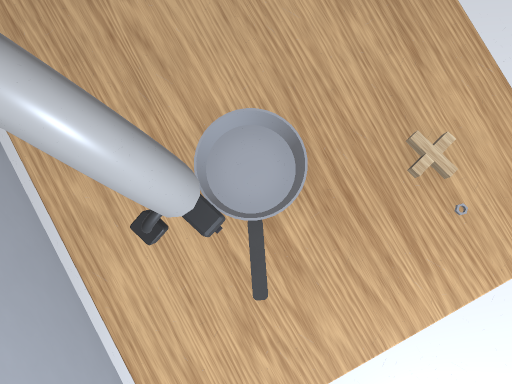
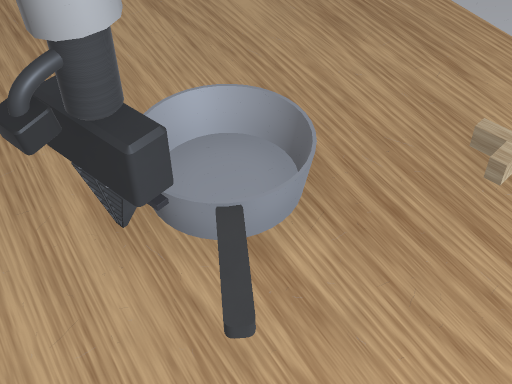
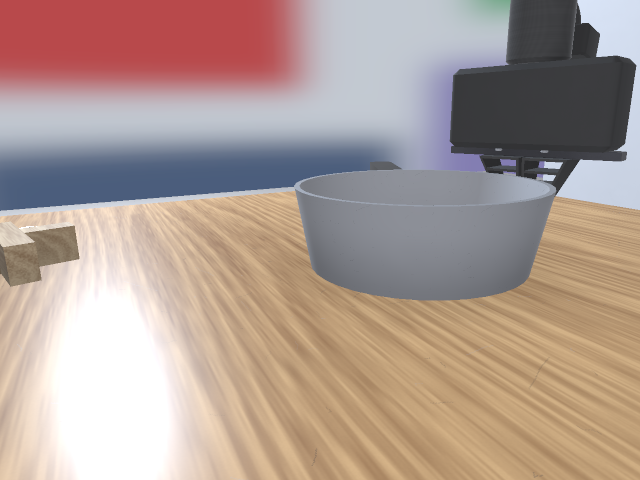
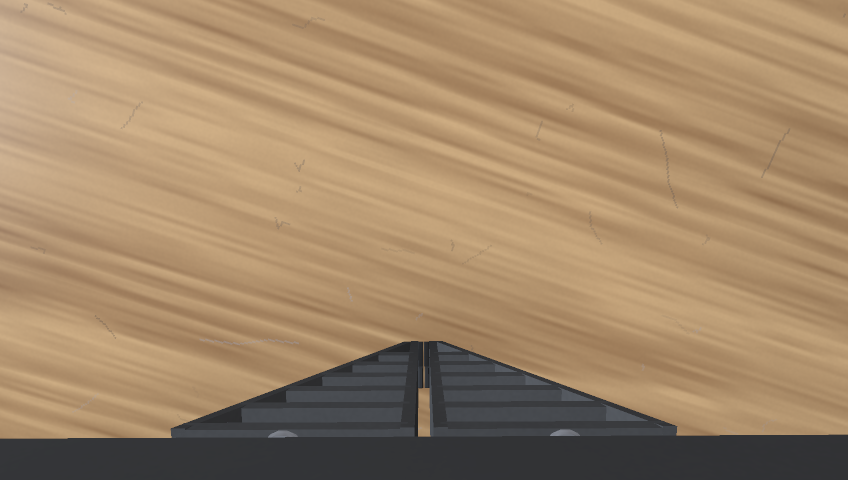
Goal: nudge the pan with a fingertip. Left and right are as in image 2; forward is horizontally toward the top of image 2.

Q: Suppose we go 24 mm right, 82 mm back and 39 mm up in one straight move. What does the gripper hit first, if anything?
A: Nothing
